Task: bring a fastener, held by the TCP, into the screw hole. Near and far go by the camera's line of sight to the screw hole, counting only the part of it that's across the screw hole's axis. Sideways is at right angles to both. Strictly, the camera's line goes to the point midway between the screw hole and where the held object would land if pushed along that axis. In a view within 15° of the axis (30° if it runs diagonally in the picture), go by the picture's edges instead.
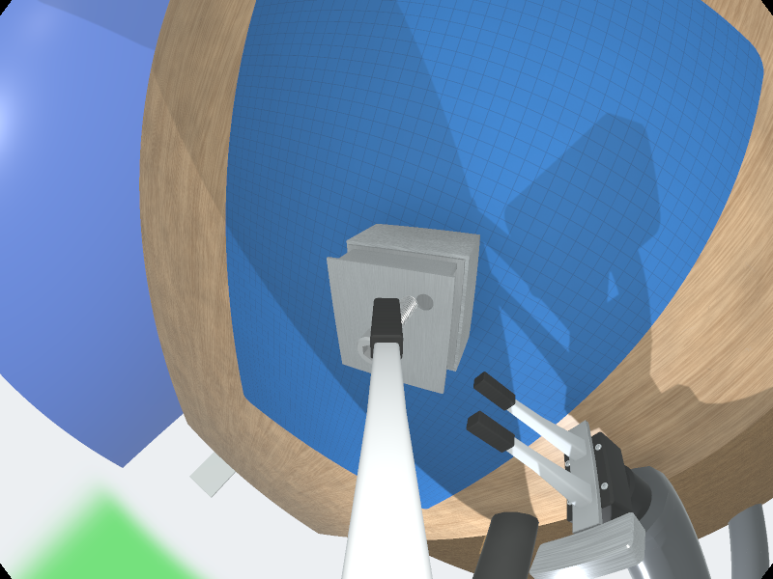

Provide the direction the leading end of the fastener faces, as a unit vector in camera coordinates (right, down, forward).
[0.43, -0.45, 0.78]
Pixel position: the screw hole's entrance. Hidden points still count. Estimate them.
(424, 302)
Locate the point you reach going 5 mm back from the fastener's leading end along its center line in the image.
(405, 308)
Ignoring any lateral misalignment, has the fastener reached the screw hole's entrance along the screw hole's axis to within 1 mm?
No
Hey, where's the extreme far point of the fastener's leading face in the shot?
(405, 308)
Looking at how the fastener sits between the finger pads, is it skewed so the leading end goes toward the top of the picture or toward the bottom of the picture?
Up
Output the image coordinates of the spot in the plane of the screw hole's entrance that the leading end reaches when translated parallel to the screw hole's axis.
(415, 296)
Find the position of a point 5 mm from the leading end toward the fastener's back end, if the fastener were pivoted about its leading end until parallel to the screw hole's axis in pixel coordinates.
(405, 308)
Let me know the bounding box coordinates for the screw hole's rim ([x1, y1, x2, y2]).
[415, 294, 433, 310]
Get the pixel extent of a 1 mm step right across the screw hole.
2.2
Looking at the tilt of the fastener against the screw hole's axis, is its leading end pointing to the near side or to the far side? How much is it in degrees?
Near side, 0.9°
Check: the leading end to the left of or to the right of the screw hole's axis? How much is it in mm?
Left, 5 mm
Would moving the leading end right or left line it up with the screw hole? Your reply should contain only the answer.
Right
